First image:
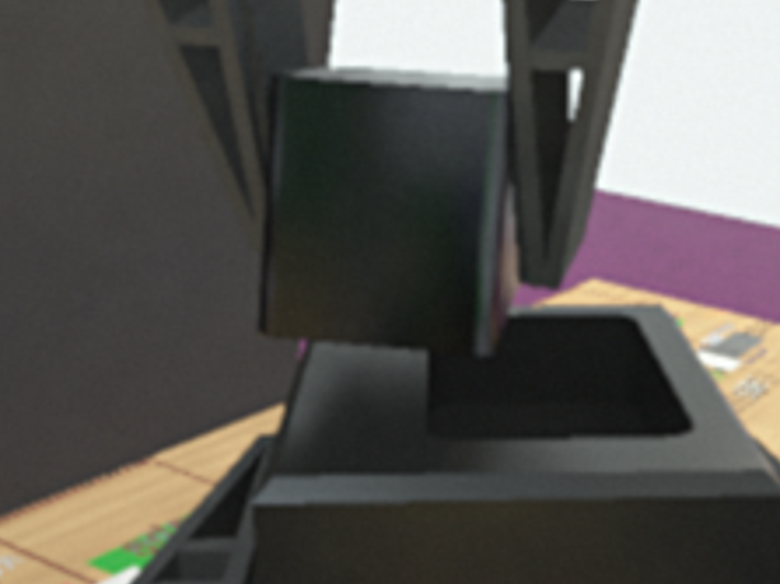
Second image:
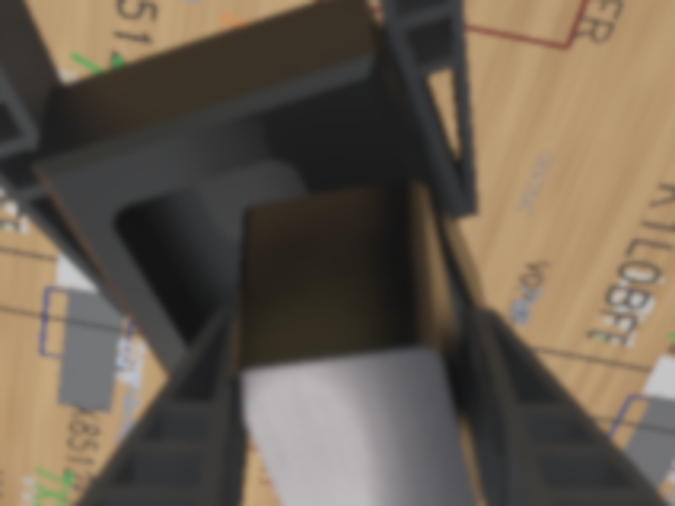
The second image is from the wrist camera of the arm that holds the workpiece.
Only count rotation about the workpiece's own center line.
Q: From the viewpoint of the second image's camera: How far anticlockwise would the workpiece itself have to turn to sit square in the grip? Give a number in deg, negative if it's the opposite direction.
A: -13

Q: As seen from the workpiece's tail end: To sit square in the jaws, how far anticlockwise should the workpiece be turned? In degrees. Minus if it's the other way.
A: -13
